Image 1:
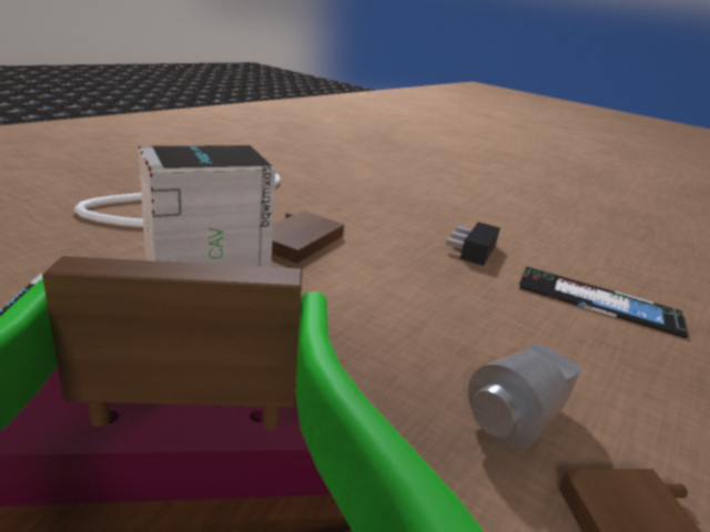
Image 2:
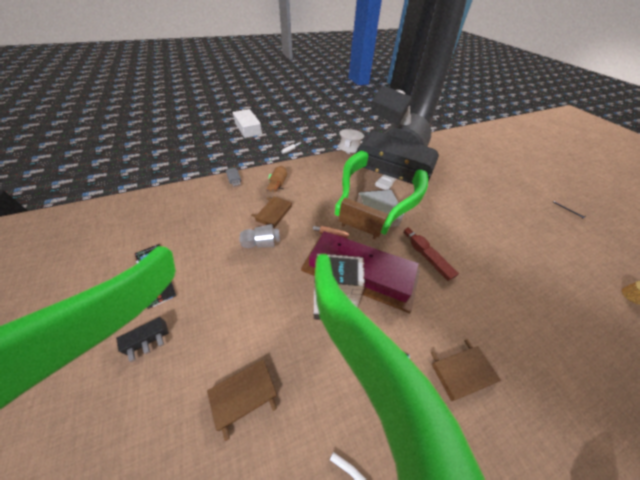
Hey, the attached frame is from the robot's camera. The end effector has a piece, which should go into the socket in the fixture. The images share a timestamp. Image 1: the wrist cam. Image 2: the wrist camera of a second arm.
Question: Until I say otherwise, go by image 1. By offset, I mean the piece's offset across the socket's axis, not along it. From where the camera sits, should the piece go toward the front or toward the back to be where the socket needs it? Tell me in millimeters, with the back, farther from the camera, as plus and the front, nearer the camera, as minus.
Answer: +16.9 mm
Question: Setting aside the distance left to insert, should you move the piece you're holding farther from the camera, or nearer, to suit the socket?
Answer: Farther
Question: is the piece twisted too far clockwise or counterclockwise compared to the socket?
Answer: clockwise
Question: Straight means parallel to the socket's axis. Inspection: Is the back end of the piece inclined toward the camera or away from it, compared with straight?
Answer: The back end is inclined 3° away from the camera.
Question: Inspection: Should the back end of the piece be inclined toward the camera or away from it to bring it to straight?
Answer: The back end should be inclined 3° toward the camera.
